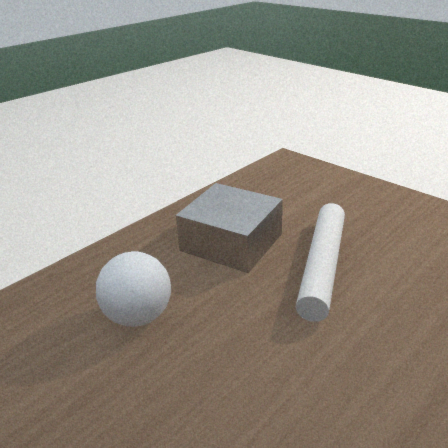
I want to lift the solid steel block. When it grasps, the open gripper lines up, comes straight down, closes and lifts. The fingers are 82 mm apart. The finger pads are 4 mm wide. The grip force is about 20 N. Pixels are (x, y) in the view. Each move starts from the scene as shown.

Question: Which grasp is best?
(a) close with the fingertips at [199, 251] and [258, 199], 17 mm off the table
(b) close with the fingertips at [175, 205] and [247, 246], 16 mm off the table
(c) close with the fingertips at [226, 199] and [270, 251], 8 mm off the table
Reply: (a)

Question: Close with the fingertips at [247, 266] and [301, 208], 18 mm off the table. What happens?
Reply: The fingers miss it, and close on air.

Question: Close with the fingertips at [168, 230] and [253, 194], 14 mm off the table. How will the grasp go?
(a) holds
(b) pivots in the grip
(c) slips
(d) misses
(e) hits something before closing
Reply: c
